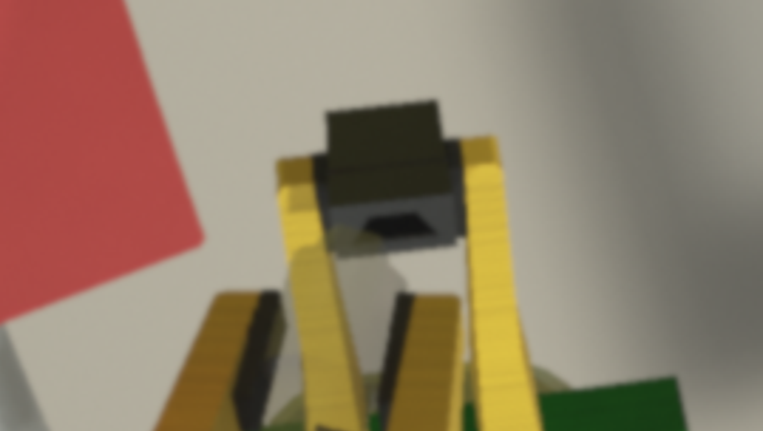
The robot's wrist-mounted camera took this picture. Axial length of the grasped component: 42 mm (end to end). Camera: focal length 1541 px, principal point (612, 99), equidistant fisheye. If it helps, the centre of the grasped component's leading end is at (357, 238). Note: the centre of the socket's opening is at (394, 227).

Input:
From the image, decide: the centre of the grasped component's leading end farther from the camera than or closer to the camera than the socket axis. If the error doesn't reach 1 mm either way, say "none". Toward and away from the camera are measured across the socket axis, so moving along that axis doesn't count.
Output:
Closer
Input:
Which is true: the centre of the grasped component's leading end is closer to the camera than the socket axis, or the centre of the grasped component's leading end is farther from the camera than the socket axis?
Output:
Closer
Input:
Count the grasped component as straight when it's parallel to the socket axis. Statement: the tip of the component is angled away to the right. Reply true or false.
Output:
true
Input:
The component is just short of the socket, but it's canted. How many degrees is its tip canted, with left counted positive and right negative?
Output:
-10.9°
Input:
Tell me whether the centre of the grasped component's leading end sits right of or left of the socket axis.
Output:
Left
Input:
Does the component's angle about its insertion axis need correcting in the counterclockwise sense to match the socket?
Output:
Yes.
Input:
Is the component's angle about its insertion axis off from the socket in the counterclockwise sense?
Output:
No.
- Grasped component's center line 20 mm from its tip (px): (331, 352)
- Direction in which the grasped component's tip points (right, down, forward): [0.01, -0.55, 0.83]
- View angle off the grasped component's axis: 39.9°
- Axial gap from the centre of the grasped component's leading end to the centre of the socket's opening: 0.0122 m
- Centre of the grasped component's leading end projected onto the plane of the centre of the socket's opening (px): (353, 179)
